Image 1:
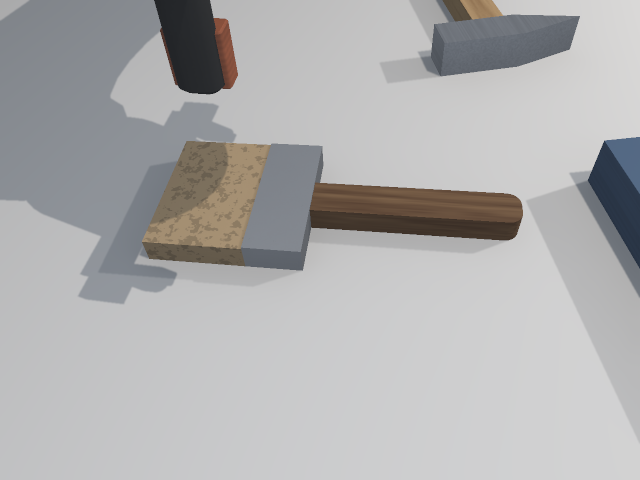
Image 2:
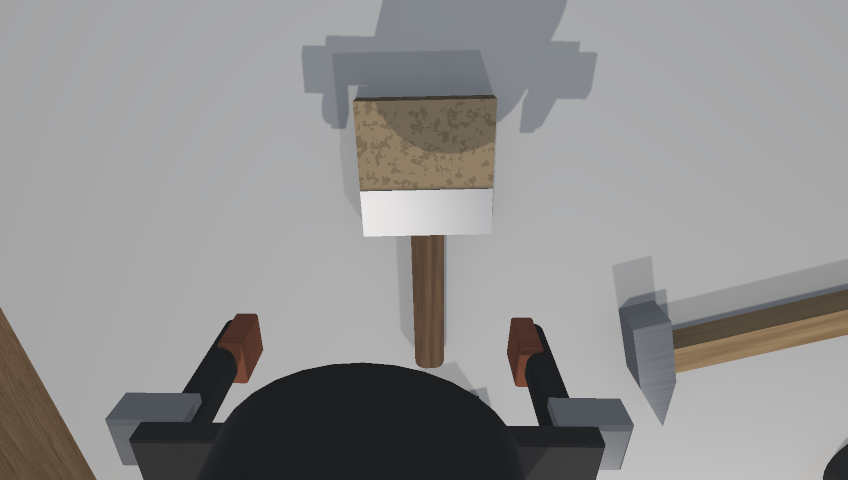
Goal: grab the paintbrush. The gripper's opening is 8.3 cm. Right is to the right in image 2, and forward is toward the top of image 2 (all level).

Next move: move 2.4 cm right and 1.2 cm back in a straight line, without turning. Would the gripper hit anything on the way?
No
